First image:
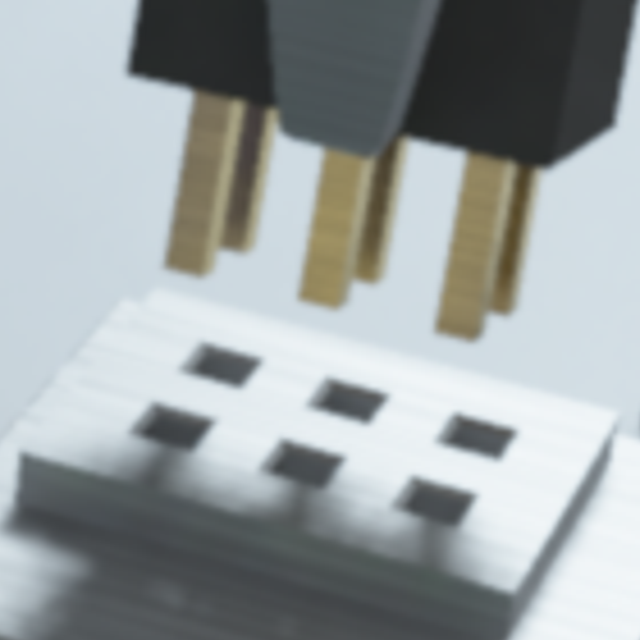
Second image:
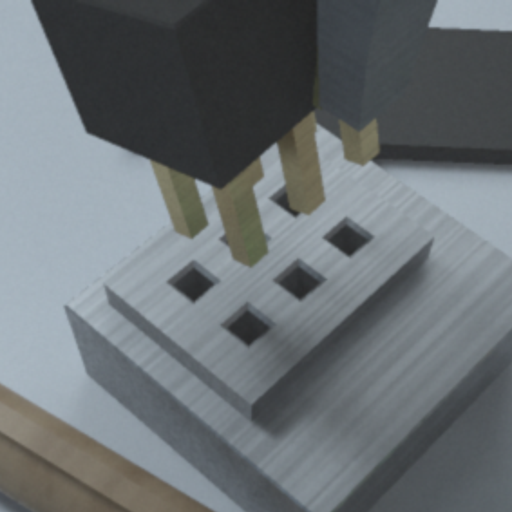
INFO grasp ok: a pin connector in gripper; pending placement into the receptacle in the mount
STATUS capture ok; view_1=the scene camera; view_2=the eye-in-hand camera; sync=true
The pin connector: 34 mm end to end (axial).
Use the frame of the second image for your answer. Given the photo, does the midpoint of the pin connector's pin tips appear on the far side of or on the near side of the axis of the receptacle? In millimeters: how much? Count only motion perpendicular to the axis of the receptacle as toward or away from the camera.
0.4 mm to the near side

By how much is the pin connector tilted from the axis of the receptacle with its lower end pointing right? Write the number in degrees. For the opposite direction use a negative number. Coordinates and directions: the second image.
13

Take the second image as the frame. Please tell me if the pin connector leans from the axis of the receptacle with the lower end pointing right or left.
right

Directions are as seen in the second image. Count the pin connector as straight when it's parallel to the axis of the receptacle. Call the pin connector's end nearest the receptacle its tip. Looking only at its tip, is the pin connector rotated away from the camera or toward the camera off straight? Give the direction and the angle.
Toward the camera, 9°

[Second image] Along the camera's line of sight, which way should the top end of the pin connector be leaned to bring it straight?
Toward the camera

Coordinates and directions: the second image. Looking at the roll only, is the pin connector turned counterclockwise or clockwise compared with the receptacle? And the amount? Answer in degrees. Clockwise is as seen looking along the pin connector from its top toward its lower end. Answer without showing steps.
1 deg counterclockwise
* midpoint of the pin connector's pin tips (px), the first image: [341, 289]
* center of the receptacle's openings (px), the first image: [325, 431]
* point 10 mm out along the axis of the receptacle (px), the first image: [338, 331]
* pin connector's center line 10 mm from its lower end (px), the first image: [361, 176]
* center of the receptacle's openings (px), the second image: [272, 259]
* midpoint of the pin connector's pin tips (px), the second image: [277, 192]
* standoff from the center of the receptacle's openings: 14.4 mm
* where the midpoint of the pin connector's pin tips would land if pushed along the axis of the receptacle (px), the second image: [274, 261]
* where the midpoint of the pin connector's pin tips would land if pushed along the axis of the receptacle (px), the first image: [322, 433]
